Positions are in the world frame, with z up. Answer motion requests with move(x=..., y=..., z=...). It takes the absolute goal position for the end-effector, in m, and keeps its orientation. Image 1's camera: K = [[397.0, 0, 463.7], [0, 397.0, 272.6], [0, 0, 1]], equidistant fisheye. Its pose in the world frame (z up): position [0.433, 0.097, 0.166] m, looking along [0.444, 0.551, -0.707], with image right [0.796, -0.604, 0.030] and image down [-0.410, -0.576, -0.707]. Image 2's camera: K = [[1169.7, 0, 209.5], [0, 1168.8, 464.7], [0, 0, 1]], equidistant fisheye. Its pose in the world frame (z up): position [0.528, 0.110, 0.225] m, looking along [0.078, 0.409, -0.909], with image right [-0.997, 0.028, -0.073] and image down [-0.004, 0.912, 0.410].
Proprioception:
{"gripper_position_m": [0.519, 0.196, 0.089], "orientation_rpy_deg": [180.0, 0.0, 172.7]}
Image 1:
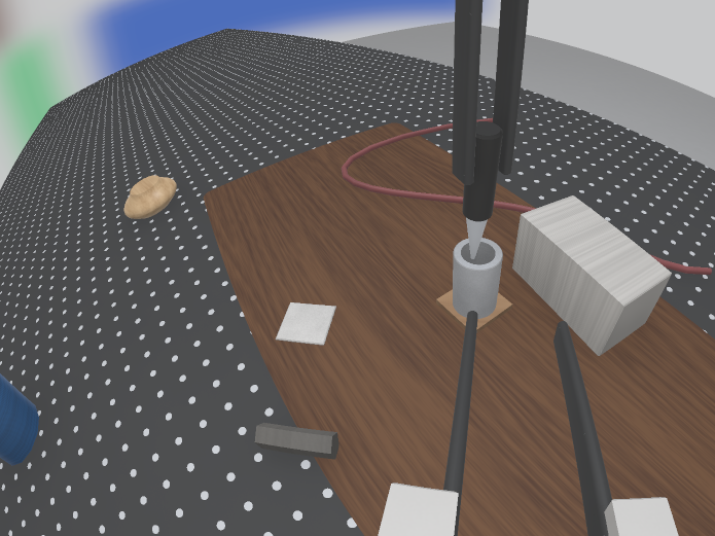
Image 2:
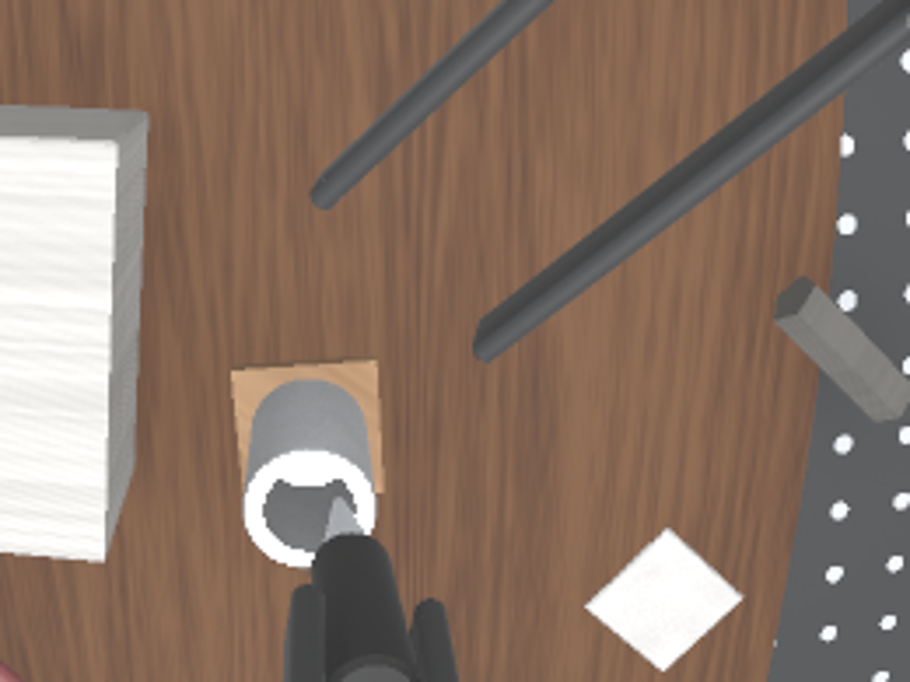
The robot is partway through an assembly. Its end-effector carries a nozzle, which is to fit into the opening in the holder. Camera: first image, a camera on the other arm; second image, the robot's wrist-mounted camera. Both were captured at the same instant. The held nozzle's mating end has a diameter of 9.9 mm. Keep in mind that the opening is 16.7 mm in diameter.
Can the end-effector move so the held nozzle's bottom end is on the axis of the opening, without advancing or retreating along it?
move(x=0.524, y=0.198, z=0.089)
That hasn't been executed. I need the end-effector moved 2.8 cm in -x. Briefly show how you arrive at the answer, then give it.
Now at [0.519, 0.196, 0.089]
Move by [-0.028, 0.000, 0.000]
x: 0.519 - 0.028 = 0.491
y: 0.196 + 0.000 = 0.196
z: 0.089 + 0.000 = 0.089
Answer: move(x=0.491, y=0.196, z=0.089)
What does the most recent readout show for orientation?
[180.0, 0.0, 172.7]
